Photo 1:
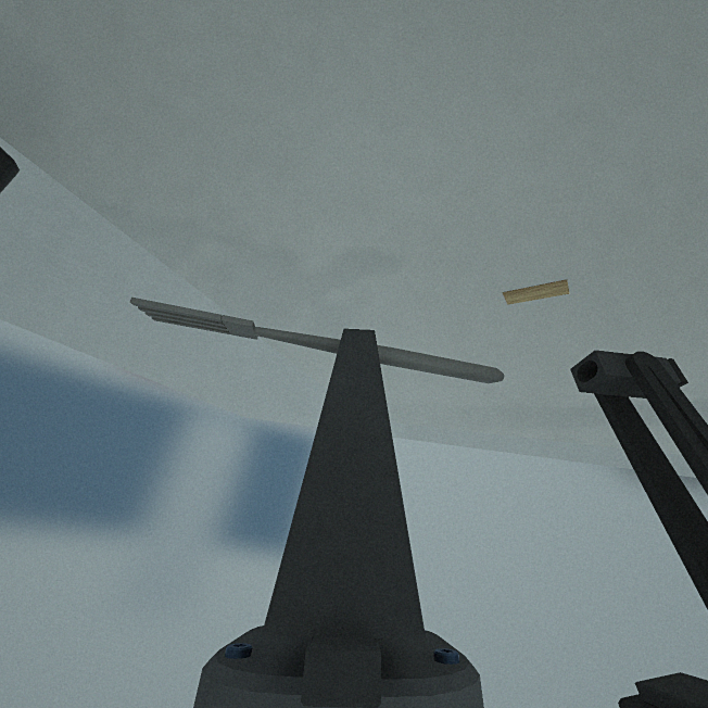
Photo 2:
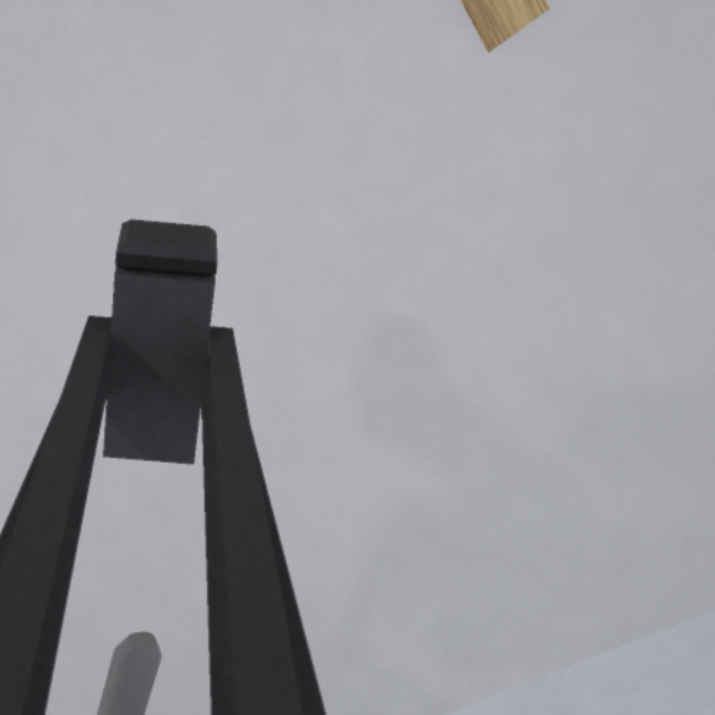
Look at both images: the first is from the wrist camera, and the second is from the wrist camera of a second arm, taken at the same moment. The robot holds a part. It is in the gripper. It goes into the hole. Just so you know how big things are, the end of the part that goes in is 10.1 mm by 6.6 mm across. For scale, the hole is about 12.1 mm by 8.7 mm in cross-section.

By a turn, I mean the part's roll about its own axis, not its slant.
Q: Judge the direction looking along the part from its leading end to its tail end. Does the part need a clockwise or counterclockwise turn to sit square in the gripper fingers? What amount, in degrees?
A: 21.8° clockwise
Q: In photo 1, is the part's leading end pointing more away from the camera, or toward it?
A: Away
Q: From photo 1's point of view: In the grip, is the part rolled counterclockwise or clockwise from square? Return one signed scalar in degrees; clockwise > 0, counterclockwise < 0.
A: 21.8
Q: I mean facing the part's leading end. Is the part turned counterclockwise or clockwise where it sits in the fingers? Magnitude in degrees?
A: 21.8° counterclockwise
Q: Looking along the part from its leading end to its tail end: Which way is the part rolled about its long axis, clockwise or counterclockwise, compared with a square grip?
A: Counterclockwise
